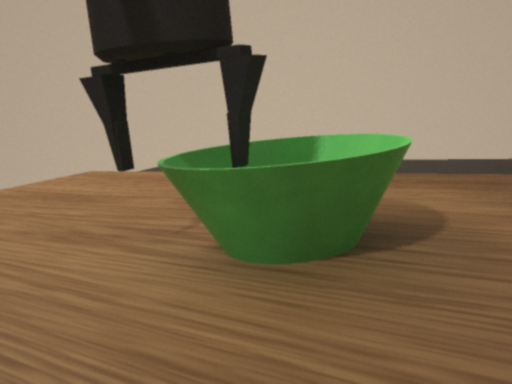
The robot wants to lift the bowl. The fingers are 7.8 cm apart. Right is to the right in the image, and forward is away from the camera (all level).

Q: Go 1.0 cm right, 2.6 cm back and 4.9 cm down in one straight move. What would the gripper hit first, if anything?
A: The bowl
